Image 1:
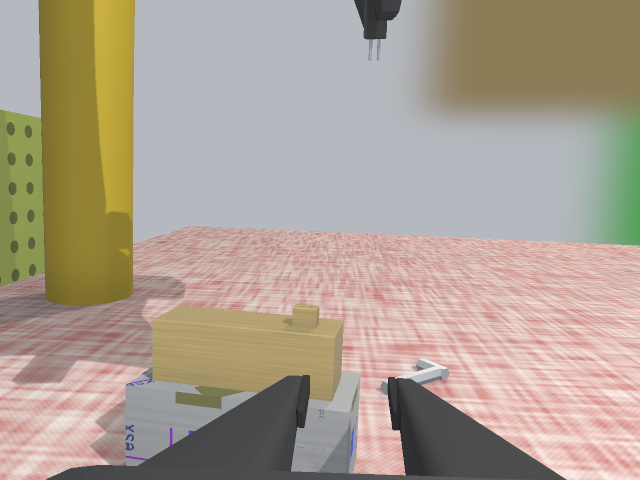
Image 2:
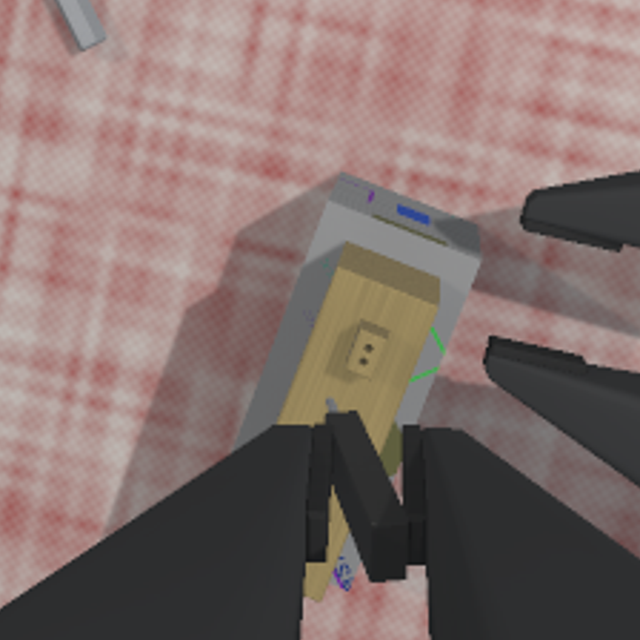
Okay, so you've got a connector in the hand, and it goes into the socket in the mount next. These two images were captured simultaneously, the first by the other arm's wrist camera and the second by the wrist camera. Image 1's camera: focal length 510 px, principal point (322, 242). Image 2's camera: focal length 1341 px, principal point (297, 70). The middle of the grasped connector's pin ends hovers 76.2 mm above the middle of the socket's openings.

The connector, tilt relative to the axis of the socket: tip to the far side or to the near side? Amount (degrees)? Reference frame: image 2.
Near side, 2°
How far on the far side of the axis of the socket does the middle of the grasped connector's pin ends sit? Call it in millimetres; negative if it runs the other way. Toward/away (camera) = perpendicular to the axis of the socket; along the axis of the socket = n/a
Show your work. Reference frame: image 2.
Image 2: tip at (329, 411), socket at (365, 355)
Image 1: tip at (374, 60), socket at (306, 306)
Let g be the gap along the axis, d the offset away from image 2's camera, and s the offset to the right in image 2
s ≈ -3.1 mm
In image 2 it looks 6.9 mm out along the axis: 0.31 g + 0.95 d + 0.02 s = 6.9
In image 1 it looks 74.4 mm out along the axis: 0.97 g + 0.01 d - 0.25 s = 74.4
Solving: g = 76.1 mm, d = -17.5 mm
Answer: -17.5
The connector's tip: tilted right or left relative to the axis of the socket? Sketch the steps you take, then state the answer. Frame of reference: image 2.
Tip at (329, 411)
20 mm back along its center line: (368, 502)
If it were straight, that would be at (310, 483)
The difference has a component of 60.5 px right
At about 10.27 px/mm, that's 60.5 / 10.27 = 5.9 mm
Its rear end leans asin(5.9 / 20) = 17° that way, so its tip points left
Answer: Left
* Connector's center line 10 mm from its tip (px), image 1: (375, 24)
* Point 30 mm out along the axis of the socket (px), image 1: (309, 211)
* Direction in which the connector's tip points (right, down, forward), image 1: [0.01, 0.91, 0.41]
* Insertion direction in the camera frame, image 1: [-0.04, 0.99, 0.12]
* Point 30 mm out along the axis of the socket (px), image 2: (353, 418)
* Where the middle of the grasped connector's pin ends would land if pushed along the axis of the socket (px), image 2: (370, 252)
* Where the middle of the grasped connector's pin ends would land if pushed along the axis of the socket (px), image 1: (361, 306)
